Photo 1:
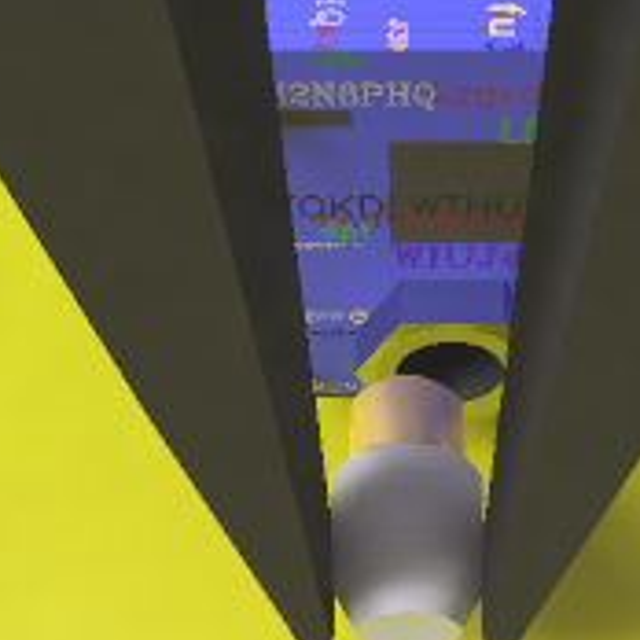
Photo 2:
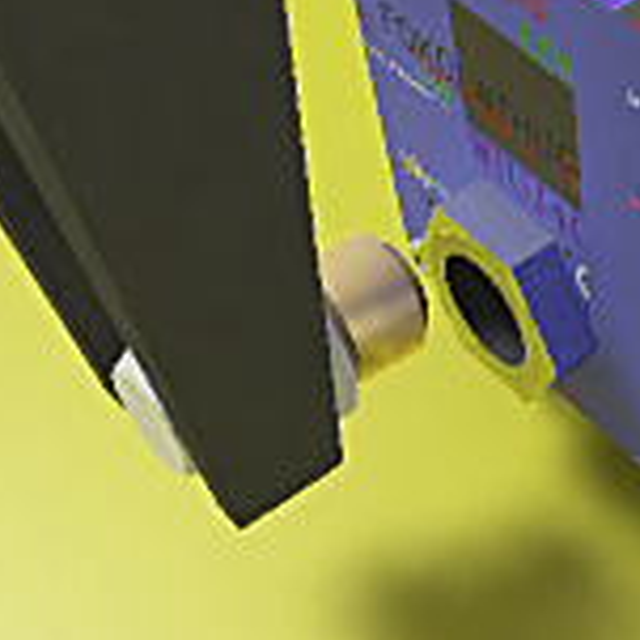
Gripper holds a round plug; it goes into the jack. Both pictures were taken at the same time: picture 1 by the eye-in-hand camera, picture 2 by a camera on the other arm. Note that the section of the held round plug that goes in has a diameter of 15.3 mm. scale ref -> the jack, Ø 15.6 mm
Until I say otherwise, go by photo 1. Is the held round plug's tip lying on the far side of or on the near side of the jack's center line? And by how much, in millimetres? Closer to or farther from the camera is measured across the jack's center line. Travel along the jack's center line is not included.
5.2 mm to the near side
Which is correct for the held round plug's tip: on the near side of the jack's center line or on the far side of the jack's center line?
Near side
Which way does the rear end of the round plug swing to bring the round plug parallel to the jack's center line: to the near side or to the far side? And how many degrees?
5 degrees to the far side
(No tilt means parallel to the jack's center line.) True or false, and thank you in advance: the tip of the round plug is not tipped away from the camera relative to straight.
False
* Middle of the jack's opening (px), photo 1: x=449, y=374
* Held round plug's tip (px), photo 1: x=406, y=399
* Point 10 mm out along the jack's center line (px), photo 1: x=450, y=436
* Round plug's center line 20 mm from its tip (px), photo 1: x=407, y=527
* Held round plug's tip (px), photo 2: x=400, y=283
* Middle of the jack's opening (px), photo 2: x=484, y=311
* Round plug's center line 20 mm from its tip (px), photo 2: x=262, y=360
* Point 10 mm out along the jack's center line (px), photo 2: x=421, y=353
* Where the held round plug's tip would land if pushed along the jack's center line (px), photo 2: x=448, y=253
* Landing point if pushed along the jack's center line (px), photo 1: x=406, y=353
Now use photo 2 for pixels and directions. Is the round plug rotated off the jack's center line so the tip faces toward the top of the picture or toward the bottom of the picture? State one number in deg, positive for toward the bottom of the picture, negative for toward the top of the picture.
3
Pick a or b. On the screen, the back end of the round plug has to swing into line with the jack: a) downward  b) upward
a
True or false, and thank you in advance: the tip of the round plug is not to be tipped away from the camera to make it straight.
True
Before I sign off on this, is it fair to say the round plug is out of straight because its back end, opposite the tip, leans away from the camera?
No
